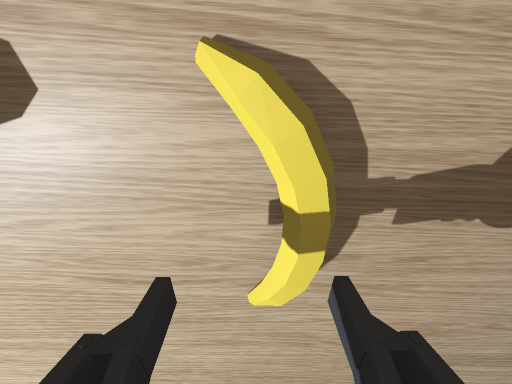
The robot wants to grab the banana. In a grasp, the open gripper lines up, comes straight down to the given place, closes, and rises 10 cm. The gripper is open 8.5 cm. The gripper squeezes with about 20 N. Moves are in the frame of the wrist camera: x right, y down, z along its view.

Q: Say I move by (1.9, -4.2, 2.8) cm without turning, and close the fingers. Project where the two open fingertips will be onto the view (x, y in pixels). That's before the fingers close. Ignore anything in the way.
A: (219, 208) and (344, 208)

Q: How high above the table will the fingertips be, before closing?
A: 1.2 cm

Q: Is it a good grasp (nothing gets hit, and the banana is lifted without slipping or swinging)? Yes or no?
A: Yes

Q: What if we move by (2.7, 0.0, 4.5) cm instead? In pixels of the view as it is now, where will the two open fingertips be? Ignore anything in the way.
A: (232, 262) and (344, 261)

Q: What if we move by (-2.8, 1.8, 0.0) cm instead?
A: (121, 324) and (278, 323)

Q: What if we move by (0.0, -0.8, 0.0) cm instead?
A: (173, 275) and (330, 274)

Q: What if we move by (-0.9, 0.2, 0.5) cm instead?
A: (161, 289) and (312, 288)

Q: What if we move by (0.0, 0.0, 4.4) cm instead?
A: (197, 262) and (309, 262)

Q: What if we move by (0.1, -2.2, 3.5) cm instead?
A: (195, 236) and (315, 235)
